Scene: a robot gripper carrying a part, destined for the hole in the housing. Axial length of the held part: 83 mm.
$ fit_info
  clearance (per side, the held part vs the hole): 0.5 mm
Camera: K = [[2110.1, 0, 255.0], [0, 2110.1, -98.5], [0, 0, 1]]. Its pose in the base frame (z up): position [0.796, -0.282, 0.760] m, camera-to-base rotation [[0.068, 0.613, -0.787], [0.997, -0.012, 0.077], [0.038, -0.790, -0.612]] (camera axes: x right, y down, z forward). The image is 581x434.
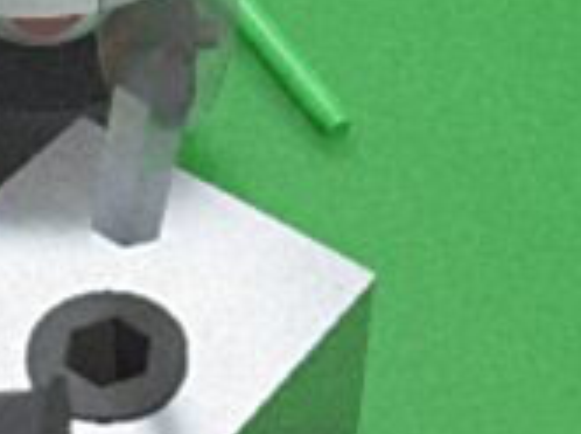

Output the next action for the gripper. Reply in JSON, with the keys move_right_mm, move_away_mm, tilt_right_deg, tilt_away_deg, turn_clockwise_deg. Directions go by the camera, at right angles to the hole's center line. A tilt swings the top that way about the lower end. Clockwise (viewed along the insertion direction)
{"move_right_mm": -2.0, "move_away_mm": -9.6, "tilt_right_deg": -7, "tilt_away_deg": 0, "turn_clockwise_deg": 0}
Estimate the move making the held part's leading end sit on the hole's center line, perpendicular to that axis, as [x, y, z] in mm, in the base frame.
[9.6, -2.2, 0.0]
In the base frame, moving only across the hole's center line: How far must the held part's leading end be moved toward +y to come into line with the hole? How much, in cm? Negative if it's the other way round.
-0.22
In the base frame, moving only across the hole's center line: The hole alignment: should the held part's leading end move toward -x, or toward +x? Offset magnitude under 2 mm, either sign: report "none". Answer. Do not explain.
+x
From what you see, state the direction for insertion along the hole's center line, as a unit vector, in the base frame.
[0.00, 0.00, -1.00]
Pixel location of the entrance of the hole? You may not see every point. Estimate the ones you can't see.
[107, 351]
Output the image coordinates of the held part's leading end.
[127, 222]
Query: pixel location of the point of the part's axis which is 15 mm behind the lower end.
[147, 116]
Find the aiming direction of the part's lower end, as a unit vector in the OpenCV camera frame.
[-0.17, 0.78, 0.60]
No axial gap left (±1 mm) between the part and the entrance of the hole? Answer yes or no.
No
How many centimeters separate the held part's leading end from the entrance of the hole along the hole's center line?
0.83 cm
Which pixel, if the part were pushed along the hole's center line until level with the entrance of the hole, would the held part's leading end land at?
[127, 278]
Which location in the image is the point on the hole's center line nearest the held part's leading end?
[107, 294]
